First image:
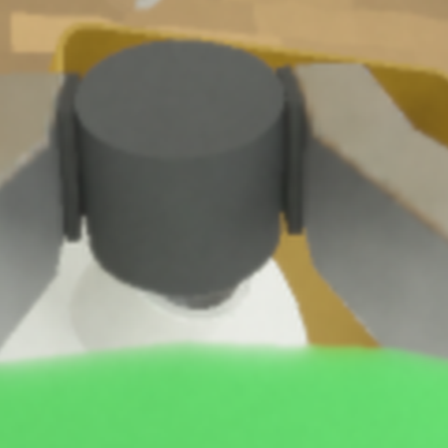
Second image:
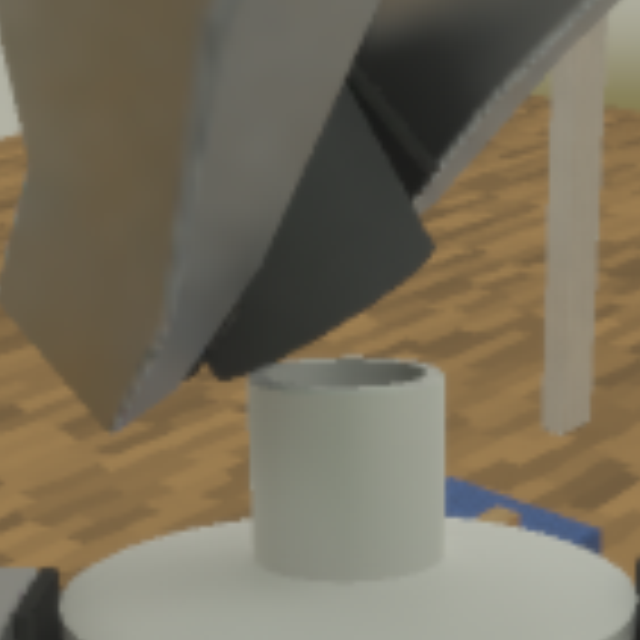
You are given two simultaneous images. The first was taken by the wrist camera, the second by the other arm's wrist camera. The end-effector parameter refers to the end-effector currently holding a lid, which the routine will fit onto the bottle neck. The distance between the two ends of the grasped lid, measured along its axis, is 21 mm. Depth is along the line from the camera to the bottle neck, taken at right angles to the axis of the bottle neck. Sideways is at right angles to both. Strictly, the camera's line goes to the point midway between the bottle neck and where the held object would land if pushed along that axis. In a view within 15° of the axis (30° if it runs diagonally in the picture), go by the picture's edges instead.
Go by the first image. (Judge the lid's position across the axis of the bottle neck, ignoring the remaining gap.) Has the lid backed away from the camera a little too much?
No
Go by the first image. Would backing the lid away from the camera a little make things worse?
No
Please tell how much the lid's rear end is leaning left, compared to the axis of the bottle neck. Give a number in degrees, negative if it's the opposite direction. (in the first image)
29
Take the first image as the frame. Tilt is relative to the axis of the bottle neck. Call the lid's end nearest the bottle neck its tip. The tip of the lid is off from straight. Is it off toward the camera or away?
toward
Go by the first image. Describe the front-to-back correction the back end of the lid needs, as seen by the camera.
Leaning toward the camera
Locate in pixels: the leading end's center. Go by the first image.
(183,230)
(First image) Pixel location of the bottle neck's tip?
(187,254)
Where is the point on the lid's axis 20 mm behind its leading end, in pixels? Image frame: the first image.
(179,103)
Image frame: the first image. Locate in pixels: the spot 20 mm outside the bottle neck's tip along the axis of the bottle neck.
(251,175)
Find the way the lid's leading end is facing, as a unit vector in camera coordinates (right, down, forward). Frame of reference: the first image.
[0.02, 0.80, 0.59]
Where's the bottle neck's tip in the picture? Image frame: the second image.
(345,372)
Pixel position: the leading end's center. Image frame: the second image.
(325,313)
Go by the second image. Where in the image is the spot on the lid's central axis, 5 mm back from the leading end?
(298,268)
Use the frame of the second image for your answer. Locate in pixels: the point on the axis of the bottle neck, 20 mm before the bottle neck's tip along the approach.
(342,163)
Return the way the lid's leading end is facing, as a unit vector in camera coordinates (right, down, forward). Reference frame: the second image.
[0.50, 0.80, 0.34]
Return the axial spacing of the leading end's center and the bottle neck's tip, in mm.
6.1 mm
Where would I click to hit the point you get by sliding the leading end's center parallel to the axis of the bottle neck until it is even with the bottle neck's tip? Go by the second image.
(326,377)
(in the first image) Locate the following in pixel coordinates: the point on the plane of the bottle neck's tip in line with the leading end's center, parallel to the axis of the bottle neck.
(165,253)
